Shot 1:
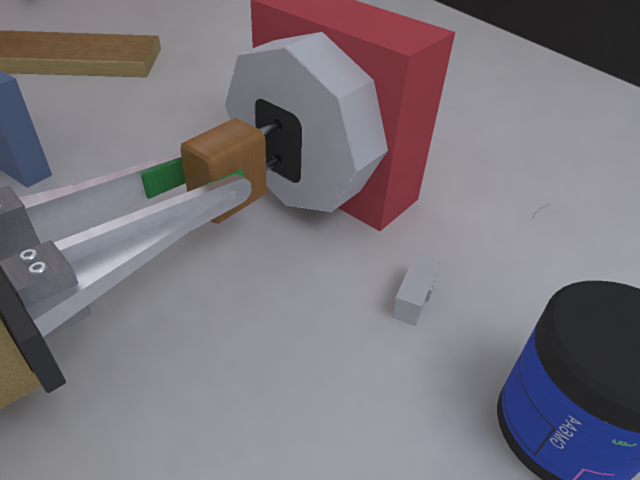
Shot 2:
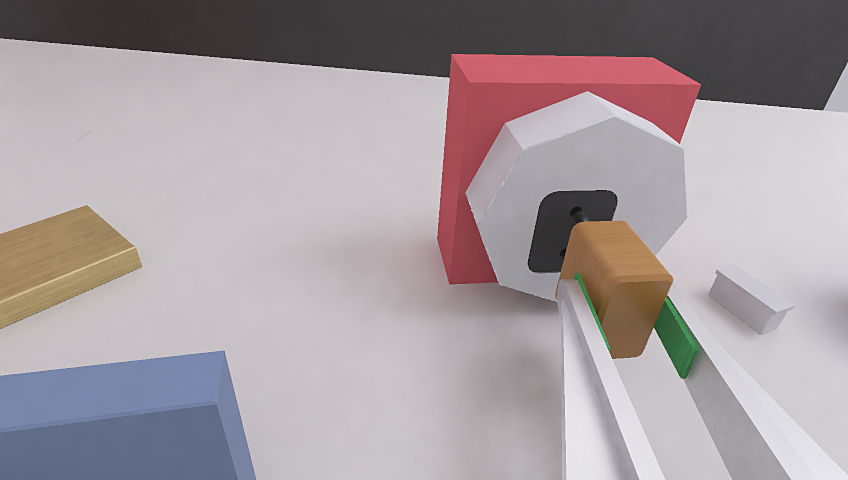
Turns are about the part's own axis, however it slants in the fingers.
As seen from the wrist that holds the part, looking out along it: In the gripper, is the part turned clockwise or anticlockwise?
Clockwise
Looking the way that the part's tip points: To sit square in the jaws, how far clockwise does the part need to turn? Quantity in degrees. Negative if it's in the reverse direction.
-2.9
